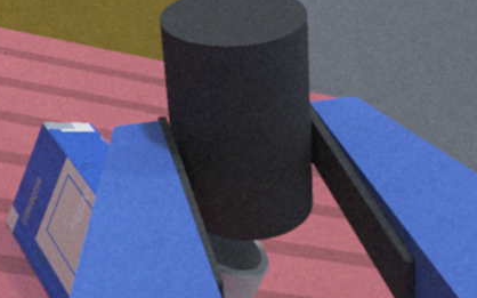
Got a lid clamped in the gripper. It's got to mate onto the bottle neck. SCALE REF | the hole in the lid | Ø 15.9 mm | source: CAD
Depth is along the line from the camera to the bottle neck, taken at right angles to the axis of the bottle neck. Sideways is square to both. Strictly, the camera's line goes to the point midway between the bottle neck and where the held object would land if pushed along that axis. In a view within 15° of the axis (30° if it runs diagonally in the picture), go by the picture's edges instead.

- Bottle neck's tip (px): (223, 241)
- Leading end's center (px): (243, 199)
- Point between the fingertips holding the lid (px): (232, 128)
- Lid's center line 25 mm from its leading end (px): (233, 41)
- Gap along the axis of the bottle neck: 0.76 cm
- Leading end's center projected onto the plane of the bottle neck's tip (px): (223, 241)

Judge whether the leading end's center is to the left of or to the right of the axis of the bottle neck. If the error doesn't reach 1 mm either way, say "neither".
neither

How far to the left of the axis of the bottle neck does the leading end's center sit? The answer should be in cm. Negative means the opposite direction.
0.00

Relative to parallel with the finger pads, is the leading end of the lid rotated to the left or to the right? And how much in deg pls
0°

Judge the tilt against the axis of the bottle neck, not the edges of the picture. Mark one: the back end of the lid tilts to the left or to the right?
left

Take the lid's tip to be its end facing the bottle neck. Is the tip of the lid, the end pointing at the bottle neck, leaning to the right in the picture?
Yes
